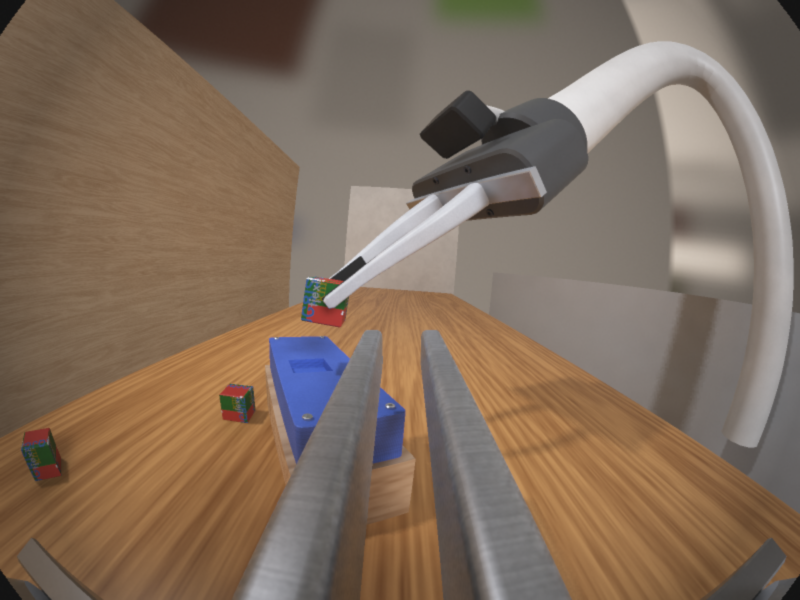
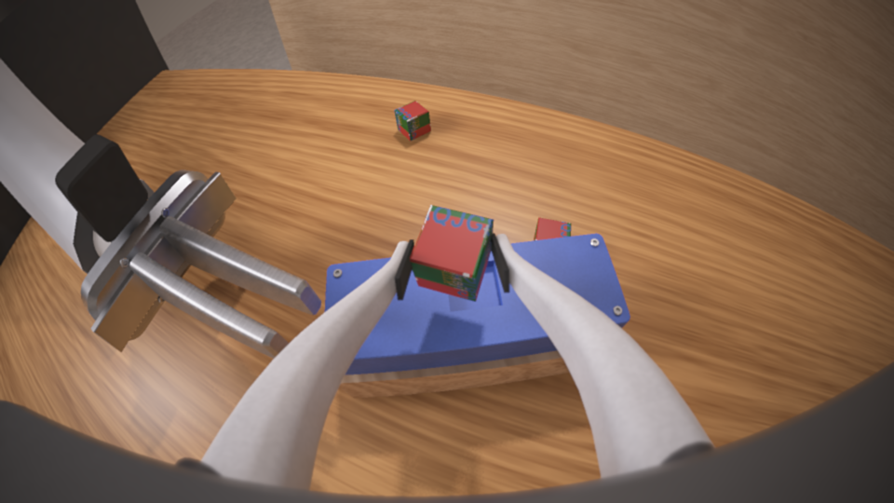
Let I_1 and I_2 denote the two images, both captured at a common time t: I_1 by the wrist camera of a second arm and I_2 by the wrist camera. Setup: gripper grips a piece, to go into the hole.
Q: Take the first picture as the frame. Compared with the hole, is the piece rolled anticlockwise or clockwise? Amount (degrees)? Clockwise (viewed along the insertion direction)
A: 24° clockwise
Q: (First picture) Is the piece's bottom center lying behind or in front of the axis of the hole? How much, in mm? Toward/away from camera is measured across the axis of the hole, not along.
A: 5.4 mm in front
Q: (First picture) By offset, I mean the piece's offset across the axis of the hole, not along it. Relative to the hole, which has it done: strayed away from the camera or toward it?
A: toward
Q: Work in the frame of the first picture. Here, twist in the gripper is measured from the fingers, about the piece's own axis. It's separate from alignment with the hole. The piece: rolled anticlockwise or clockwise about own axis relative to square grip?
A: Clockwise
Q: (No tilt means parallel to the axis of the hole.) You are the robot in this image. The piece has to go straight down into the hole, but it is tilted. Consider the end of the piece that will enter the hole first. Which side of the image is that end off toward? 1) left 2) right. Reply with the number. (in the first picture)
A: 1
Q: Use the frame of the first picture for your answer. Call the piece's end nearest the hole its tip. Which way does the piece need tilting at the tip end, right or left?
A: Right
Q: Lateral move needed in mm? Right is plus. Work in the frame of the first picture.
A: -7.5 mm
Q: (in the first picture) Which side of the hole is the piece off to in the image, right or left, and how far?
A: Right, 7.5 mm
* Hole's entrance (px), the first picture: [309, 365]
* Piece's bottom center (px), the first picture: [324, 320]
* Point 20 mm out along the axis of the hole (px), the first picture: [309, 329]
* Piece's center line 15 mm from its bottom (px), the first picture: [328, 291]
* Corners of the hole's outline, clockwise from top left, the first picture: [288, 359], [323, 358], [333, 370], [293, 373]
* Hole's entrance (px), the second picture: [473, 285]
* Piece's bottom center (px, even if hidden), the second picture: [455, 268]
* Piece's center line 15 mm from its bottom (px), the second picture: [453, 248]
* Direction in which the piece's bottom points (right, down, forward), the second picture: [0.07, 0.45, 0.89]
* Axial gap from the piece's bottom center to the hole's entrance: 26.1 mm
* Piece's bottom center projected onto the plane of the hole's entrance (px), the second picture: [458, 300]
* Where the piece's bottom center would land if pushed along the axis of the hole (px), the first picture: [323, 368]
